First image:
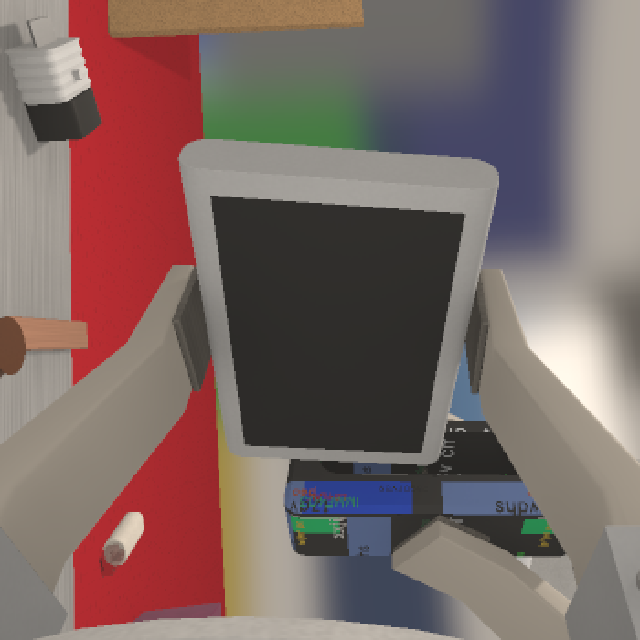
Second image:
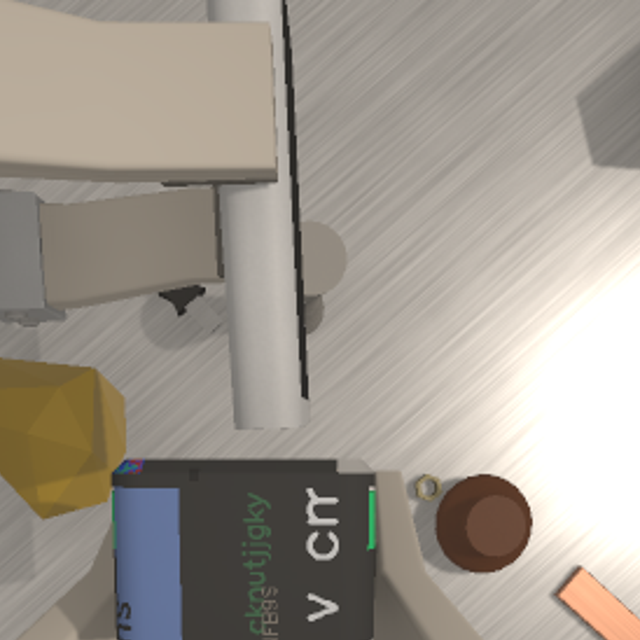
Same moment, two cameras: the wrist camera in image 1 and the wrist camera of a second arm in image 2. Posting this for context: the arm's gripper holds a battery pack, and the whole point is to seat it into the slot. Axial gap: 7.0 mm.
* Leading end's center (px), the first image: (335, 443)
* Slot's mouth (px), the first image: (427, 452)
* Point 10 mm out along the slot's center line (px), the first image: (428, 428)
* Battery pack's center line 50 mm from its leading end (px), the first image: (338, 300)
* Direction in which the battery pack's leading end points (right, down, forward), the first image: [-0.08, 0.74, 0.67]
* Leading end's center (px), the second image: (278, 425)
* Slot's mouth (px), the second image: (284, 460)
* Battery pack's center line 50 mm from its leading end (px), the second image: (262, 158)
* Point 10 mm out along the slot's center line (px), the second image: (284, 400)
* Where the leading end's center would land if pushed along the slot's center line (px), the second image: (278, 461)
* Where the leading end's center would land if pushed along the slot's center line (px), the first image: (336, 459)

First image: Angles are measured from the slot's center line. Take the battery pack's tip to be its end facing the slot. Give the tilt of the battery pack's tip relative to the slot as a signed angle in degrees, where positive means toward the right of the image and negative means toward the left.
-4°

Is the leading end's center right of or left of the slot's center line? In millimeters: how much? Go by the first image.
Left, 25.3 mm

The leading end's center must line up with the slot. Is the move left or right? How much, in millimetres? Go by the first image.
Right, 25.3 mm

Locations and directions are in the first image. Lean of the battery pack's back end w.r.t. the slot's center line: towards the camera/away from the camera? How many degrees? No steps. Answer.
Towards, 3 degrees

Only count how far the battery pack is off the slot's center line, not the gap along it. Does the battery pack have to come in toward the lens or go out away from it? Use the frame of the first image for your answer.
out

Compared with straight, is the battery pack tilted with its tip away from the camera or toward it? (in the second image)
It's tilted with its tip away from the camera.

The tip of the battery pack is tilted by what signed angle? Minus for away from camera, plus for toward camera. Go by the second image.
-4°
